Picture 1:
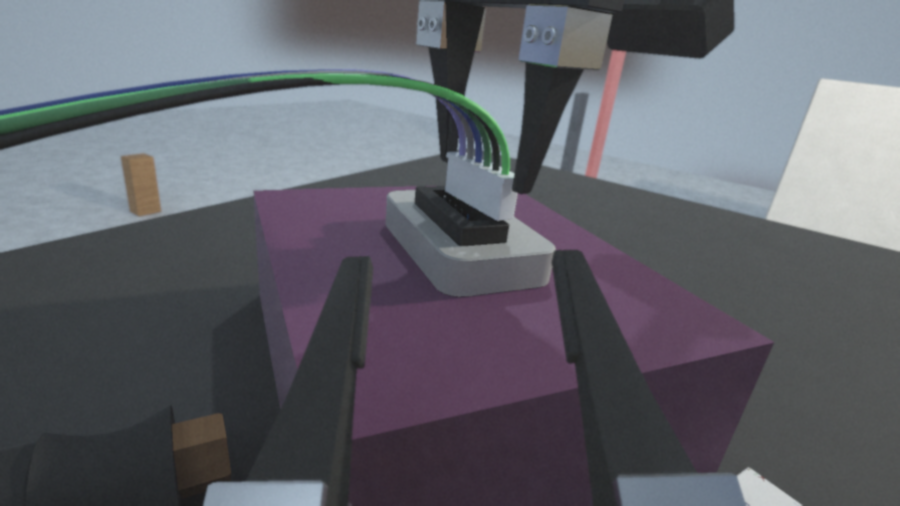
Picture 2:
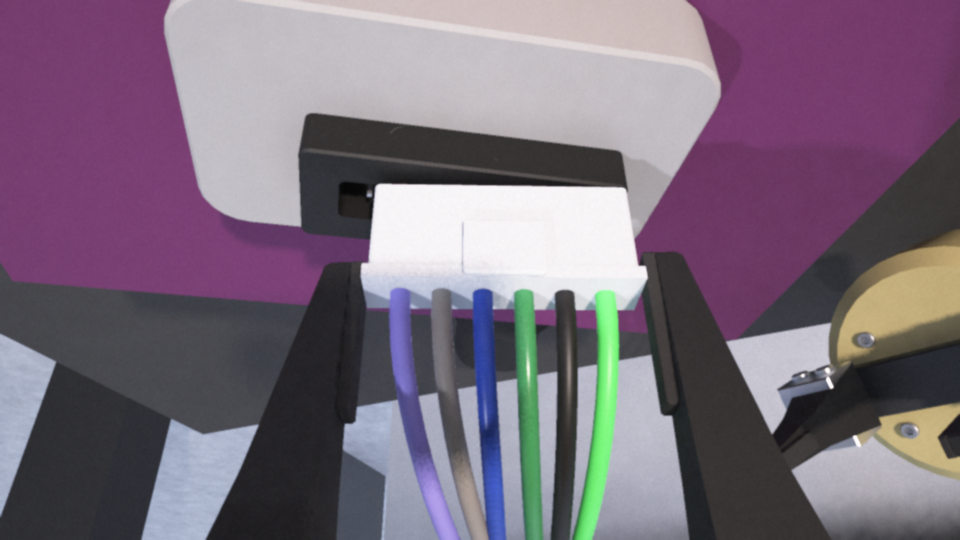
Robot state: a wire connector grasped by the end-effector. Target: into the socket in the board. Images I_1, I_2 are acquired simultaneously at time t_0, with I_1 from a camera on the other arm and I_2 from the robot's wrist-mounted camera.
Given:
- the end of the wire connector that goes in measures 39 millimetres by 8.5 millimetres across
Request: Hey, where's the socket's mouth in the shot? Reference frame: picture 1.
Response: (459, 203)
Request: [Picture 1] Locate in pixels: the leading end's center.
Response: (477, 204)
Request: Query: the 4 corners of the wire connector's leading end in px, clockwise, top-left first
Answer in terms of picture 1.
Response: (444, 190), (460, 189), (514, 218), (497, 221)
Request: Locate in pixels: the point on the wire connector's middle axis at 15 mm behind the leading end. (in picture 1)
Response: (481, 169)
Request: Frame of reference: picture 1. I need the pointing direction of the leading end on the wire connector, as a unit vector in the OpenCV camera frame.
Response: [-0.10, 0.91, 0.41]
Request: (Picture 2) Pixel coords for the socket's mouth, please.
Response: (459, 211)
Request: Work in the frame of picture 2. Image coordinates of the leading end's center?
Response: (500, 202)
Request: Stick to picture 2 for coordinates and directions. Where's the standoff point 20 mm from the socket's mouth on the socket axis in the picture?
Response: (458, 316)
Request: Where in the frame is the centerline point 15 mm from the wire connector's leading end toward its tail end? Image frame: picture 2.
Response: (502, 281)
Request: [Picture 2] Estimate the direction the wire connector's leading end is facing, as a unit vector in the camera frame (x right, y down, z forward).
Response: [-0.01, -0.83, 0.56]
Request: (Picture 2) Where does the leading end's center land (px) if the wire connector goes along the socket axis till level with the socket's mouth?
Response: (500, 194)
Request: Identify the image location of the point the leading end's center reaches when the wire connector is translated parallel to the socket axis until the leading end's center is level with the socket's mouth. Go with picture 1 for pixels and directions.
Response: (476, 207)
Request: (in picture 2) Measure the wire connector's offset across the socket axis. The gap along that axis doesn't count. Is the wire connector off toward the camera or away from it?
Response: toward
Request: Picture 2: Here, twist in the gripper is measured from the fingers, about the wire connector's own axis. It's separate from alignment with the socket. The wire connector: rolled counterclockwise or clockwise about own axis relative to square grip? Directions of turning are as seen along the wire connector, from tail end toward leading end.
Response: Clockwise
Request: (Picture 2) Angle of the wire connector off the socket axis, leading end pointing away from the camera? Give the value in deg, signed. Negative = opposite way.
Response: 0
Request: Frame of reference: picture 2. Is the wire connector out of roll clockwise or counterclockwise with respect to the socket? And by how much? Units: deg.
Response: Counterclockwise, 8°
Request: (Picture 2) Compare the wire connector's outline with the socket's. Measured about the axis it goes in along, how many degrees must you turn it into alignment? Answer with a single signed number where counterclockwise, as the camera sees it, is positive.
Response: -8 degrees
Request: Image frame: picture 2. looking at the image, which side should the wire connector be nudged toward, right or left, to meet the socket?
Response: left
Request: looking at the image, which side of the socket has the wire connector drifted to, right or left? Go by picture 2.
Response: right
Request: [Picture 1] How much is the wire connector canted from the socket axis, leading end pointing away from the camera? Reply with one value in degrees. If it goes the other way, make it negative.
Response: 0
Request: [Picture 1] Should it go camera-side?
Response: No.
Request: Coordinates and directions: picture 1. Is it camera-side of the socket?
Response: Yes.
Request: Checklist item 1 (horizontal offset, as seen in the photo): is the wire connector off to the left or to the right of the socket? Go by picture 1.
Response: Right
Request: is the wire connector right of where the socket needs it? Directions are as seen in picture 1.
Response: yes
